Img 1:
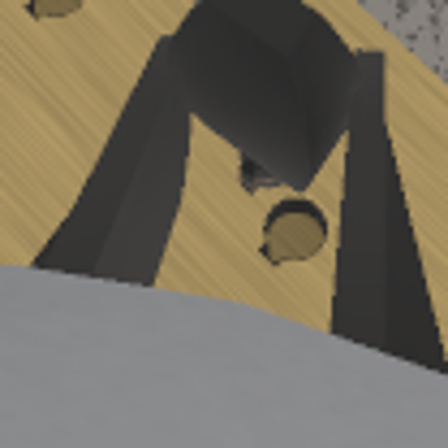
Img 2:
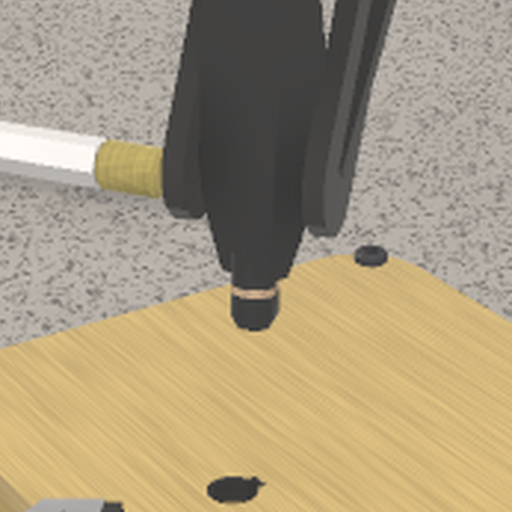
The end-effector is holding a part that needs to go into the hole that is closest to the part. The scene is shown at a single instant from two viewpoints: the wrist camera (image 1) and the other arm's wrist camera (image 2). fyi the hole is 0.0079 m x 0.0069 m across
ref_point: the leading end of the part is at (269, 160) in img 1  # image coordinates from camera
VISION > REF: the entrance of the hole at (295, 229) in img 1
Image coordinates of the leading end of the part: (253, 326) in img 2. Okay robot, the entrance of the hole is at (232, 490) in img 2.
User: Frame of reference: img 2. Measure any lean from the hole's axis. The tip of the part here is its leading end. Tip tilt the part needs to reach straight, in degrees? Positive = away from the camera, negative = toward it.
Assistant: +10°
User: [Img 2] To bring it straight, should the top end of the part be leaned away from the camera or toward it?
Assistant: Lean it 10 degrees toward the camera.
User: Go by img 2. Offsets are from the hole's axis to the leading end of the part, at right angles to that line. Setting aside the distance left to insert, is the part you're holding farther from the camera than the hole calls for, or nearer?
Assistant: Farther
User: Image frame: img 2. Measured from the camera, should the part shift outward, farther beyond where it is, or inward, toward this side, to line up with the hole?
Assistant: Inward
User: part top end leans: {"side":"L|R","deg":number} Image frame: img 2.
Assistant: {"side":"R","deg":2}
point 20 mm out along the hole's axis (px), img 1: (294, 158)
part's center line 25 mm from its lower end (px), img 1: (266, 101)
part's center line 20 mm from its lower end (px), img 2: (257, 181)
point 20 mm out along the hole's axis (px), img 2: (230, 366)
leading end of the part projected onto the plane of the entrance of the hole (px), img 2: (254, 483)
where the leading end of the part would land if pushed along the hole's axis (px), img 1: (272, 250)
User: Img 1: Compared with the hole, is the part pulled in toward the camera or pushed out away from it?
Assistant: Pulled in
